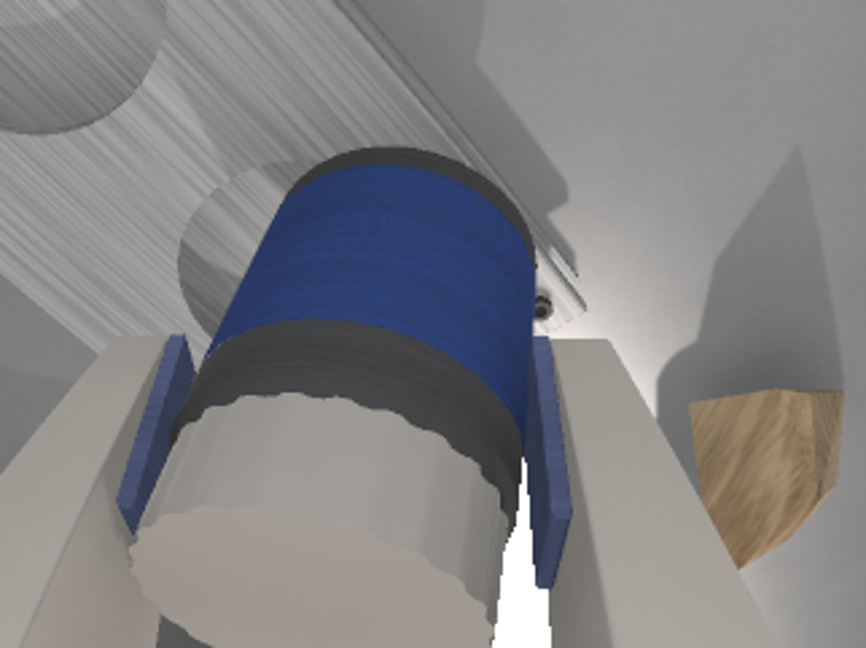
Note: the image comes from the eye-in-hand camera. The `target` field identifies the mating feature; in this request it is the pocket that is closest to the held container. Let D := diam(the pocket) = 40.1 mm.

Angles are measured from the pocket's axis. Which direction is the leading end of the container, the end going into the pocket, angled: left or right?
right
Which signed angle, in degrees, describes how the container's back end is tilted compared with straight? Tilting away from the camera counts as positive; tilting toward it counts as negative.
+3°
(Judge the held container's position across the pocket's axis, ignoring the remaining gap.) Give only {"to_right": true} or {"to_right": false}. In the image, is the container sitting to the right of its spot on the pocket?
{"to_right": true}
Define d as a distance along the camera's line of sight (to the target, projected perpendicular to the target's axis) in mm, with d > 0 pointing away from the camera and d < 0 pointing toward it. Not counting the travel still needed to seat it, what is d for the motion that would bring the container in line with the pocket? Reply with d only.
7.9
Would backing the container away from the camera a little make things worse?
No
